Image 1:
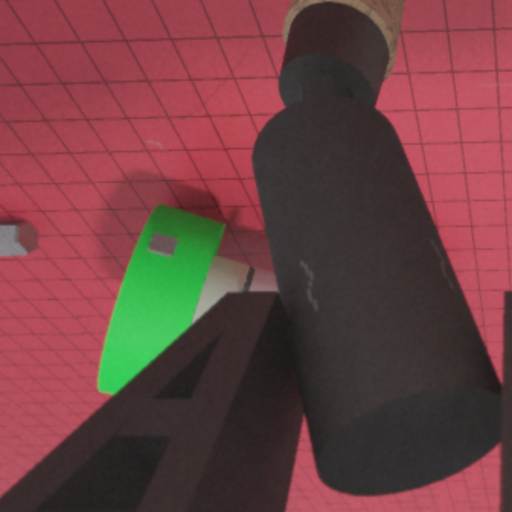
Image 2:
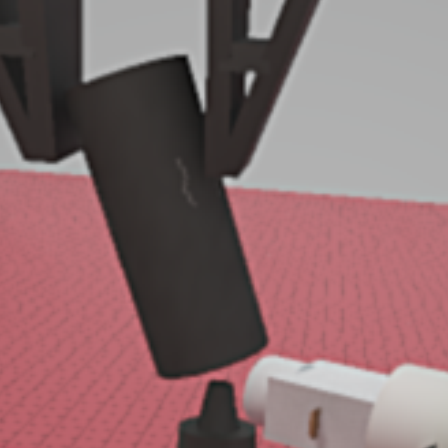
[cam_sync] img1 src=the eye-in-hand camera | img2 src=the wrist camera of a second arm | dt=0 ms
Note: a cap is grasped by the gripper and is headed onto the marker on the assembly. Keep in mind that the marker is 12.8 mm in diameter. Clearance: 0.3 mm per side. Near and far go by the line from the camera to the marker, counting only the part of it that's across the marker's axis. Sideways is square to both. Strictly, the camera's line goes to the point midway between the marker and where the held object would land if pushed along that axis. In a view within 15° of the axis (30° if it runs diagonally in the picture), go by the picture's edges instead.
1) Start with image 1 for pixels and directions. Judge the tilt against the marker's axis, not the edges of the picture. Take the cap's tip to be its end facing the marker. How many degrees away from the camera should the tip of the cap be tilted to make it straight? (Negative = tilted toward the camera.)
-9°
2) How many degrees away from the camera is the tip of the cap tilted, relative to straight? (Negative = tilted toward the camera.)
9°
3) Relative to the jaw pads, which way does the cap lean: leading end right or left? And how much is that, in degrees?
left, 20°
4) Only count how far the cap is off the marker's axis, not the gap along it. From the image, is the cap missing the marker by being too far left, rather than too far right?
No
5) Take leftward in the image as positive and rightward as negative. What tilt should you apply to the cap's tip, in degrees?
-18°
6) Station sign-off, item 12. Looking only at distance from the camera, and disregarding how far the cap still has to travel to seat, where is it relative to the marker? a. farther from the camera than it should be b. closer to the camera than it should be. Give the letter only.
a
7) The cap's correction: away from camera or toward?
Toward the camera.
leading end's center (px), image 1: (329, 159)
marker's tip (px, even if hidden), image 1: (318, 131)
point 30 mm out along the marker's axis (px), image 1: (263, 348)
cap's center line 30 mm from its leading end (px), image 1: (393, 365)
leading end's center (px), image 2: (213, 359)
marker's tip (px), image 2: (220, 383)
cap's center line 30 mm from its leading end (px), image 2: (146, 143)
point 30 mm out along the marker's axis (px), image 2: (232, 159)
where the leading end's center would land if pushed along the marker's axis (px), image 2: (212, 379)
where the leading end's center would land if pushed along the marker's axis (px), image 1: (332, 142)
